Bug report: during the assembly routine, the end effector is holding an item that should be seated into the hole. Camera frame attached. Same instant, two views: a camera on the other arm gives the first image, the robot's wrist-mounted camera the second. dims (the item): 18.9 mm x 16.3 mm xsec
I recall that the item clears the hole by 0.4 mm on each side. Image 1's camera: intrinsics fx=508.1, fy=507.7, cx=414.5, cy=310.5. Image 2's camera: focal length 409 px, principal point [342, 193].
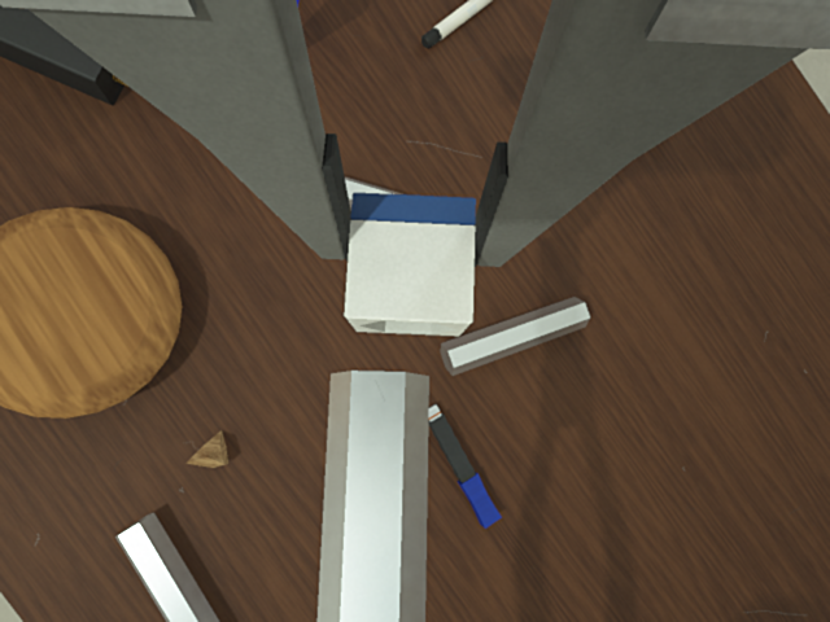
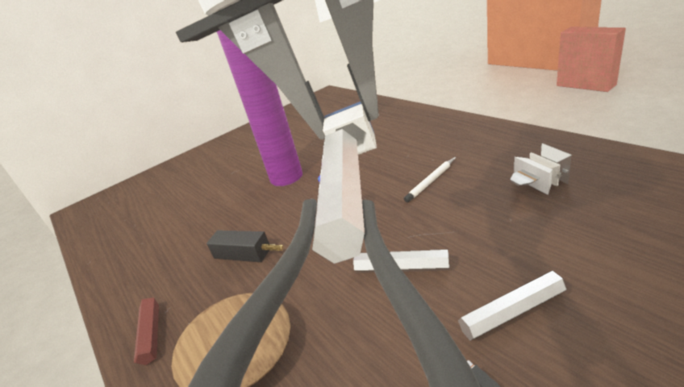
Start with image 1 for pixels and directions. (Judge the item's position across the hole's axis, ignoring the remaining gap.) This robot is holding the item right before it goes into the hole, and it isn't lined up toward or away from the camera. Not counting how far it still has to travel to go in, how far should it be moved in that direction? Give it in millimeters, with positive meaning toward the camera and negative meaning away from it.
-2.4 mm

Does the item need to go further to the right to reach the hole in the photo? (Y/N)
Y

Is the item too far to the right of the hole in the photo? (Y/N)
N

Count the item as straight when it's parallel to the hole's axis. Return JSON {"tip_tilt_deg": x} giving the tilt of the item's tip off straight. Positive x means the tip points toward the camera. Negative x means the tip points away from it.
{"tip_tilt_deg": -2}

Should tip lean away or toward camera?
toward
